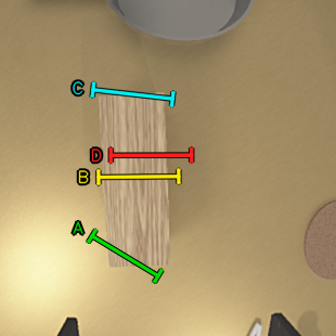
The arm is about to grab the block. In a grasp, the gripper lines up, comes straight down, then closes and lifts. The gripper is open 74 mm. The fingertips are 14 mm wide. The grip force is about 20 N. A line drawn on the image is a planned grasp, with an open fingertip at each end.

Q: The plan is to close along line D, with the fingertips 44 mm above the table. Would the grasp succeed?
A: No.
